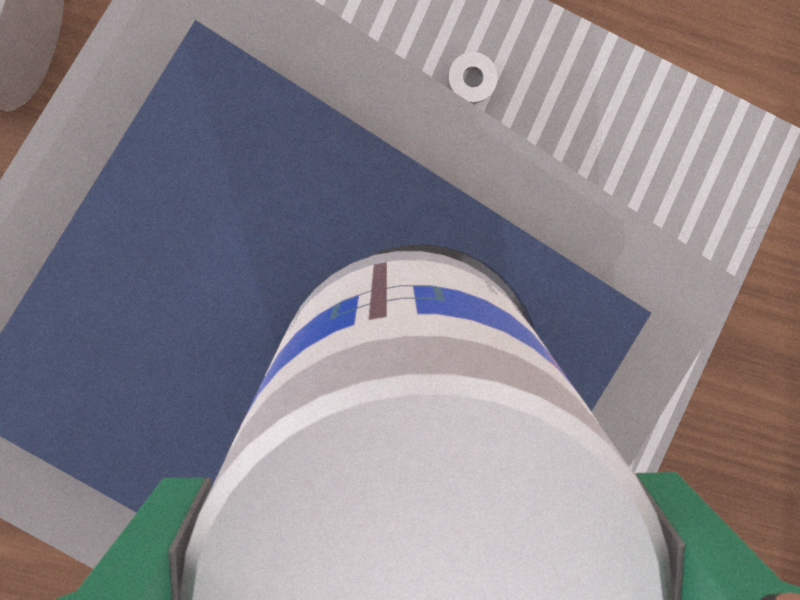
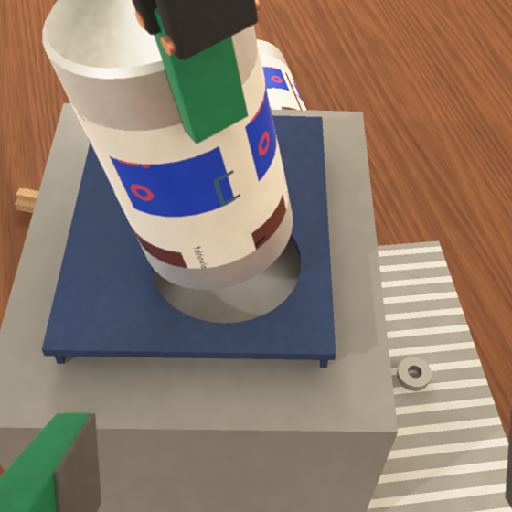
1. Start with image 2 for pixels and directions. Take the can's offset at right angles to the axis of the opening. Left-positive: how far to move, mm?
-3 mm

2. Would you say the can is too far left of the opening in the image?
Yes

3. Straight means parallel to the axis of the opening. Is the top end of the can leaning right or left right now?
Left

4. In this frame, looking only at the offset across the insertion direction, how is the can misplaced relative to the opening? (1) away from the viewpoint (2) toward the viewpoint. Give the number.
1

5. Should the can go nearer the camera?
Yes
